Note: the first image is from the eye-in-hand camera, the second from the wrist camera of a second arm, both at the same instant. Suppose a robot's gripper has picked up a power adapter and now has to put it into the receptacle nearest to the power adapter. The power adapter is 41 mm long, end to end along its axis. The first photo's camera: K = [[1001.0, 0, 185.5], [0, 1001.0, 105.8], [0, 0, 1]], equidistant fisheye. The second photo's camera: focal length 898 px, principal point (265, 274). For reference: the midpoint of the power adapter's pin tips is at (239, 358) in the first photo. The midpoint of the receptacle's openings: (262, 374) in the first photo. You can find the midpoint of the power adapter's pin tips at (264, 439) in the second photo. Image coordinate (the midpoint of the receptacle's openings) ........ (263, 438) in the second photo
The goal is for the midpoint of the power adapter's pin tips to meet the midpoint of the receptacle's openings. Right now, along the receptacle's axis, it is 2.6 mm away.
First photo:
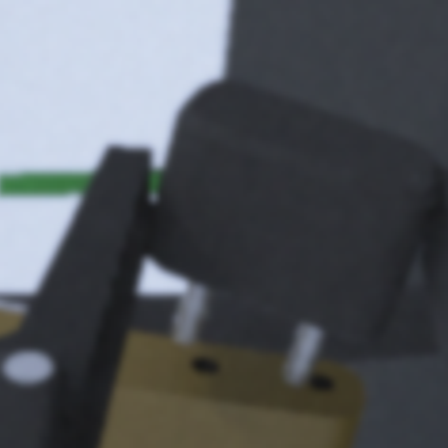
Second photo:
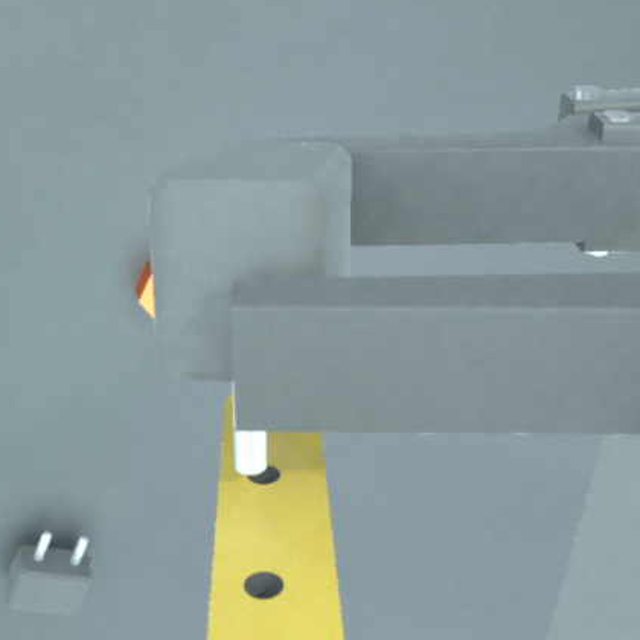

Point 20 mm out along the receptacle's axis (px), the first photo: (285, 271)
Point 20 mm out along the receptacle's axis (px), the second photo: (261, 319)
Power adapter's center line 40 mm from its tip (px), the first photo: (314, 140)
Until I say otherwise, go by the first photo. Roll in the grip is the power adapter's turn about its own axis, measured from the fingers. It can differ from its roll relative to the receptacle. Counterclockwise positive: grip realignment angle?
+11°
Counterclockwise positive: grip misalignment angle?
-11°
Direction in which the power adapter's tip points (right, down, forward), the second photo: [0.02, 0.96, 0.27]
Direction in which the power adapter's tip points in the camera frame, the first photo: [-0.24, 0.89, 0.38]
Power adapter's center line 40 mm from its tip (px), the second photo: (259, 168)
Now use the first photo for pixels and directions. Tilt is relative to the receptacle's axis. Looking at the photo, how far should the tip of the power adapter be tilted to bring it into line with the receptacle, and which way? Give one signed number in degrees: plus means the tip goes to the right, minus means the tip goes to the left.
6°
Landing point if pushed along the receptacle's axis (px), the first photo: (237, 371)
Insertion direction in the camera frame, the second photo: [0.02, 0.93, 0.38]
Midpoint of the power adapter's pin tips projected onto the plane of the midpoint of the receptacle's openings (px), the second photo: (264, 453)
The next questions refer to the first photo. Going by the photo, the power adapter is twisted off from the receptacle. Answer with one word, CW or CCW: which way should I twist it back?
CCW
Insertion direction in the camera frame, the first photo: [-0.13, 0.92, 0.38]
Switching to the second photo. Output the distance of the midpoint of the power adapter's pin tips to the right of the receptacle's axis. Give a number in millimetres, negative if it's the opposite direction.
0
